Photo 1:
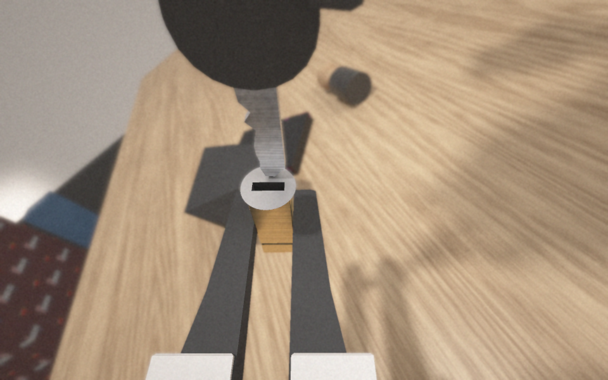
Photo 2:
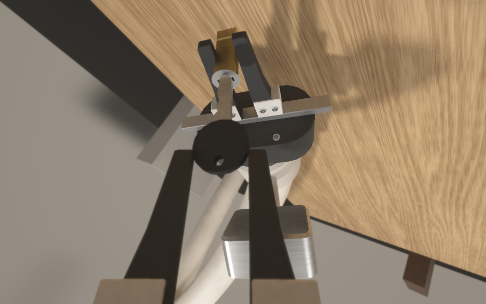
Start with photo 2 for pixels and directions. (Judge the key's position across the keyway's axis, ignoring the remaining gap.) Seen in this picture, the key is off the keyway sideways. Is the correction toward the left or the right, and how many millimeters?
Toward the right, 0.8 mm
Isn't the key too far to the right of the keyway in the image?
No
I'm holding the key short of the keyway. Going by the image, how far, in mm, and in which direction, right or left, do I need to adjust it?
0.8 mm, right
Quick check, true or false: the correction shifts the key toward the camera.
False
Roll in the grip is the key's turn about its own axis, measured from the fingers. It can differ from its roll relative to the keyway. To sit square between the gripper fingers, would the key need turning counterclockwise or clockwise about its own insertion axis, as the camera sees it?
Clockwise
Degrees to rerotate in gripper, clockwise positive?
+12.7°
